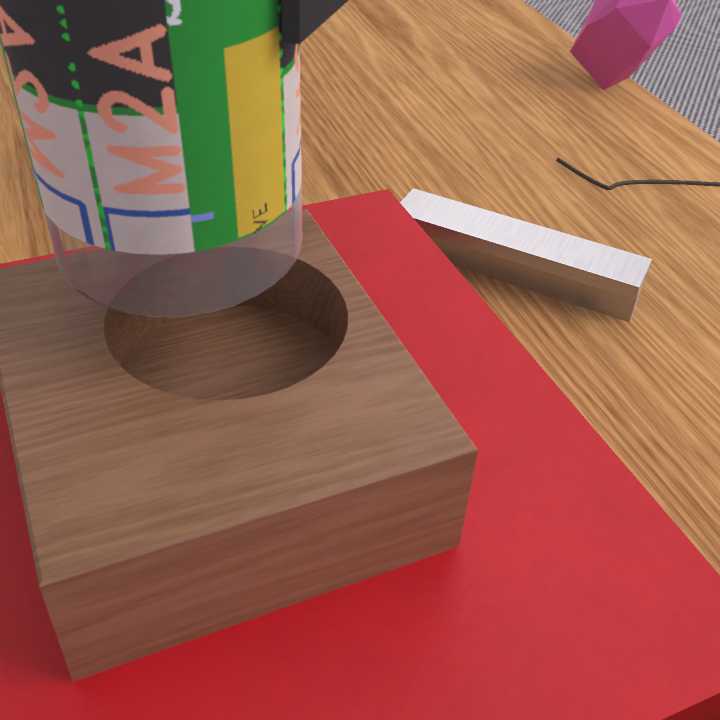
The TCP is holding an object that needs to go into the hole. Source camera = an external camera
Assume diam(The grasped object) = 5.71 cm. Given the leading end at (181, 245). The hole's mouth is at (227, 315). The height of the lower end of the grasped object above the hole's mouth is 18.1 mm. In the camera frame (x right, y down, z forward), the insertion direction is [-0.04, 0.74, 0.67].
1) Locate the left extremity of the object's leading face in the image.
(66, 254)
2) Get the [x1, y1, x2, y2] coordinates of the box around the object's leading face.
[66, 185, 293, 317]
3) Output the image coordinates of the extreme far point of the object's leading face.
(178, 185)
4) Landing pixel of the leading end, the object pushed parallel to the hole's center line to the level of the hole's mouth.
(188, 305)
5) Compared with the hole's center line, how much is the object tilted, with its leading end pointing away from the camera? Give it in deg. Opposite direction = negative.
1
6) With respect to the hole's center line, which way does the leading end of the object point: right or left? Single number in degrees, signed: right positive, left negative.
1
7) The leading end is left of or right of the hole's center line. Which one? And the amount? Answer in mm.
9 mm left
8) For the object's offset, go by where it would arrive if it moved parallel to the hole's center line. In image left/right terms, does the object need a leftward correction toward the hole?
No
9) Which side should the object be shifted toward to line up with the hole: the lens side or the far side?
the lens side
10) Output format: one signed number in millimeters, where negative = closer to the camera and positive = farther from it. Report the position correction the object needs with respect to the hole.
-6
